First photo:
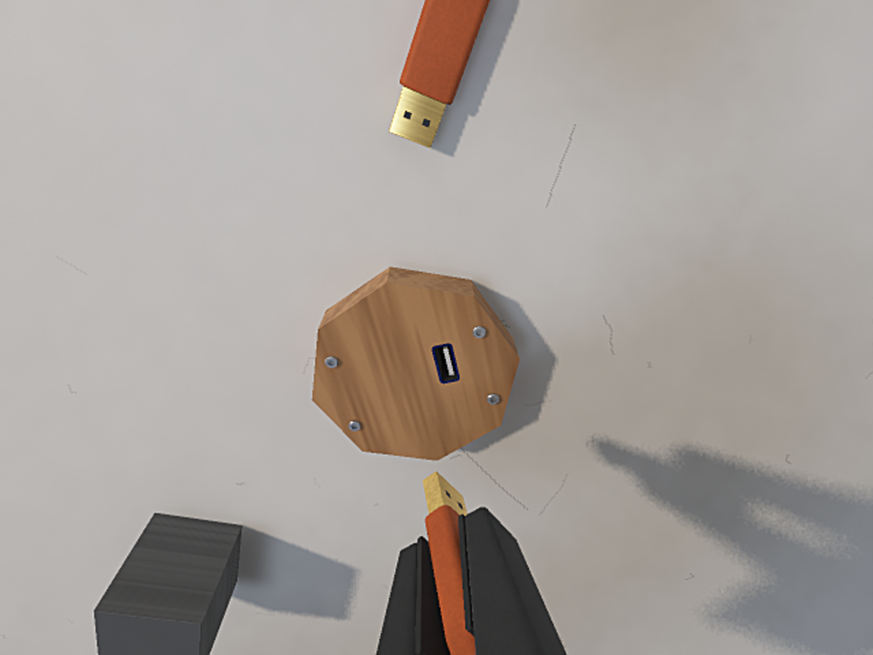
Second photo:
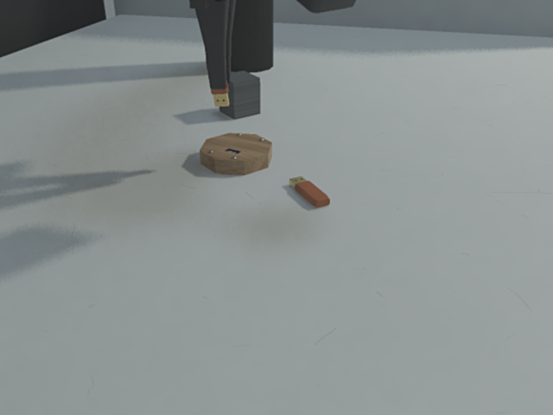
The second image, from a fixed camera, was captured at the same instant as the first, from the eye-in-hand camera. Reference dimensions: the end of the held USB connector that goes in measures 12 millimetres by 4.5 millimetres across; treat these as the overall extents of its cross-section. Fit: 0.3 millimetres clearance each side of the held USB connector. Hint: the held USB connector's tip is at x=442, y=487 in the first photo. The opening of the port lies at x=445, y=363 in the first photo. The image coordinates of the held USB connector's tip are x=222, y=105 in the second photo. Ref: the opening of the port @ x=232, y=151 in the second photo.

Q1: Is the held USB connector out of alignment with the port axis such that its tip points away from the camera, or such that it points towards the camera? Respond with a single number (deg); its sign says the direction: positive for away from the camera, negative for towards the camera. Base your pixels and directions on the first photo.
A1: -0.7
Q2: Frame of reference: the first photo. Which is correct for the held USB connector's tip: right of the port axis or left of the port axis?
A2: left
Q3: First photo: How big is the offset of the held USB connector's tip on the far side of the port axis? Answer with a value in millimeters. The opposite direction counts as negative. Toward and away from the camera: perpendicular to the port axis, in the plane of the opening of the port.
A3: 13.3
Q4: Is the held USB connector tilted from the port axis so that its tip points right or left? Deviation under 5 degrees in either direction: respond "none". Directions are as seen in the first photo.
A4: left
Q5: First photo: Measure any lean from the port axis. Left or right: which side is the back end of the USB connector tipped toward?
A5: Right
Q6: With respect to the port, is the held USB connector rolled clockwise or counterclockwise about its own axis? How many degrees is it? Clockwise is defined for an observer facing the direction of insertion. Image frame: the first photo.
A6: counterclockwise, 23.7 degrees
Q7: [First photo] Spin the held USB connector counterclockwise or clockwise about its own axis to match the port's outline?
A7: clockwise
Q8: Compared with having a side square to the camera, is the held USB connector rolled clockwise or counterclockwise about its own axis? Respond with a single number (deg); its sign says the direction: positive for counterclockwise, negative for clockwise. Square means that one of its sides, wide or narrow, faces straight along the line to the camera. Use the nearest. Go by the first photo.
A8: 26.0
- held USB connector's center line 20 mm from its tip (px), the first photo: x=458, y=554
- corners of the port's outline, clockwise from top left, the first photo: x=433, y=348, x=449, y=345, x=457, y=378, x=442, y=381
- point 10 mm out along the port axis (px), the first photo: x=447, y=381
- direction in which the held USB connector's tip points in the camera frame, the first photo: [-0.17, -0.44, 0.88]
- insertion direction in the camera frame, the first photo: [-0.02, -0.44, 0.90]
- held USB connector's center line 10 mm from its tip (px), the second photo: x=220, y=94
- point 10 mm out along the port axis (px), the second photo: x=232, y=140
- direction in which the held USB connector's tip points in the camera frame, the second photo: [0.10, 0.81, 0.58]
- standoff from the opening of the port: 38.9 mm
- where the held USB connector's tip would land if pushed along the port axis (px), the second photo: x=224, y=146
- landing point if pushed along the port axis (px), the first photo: x=439, y=399
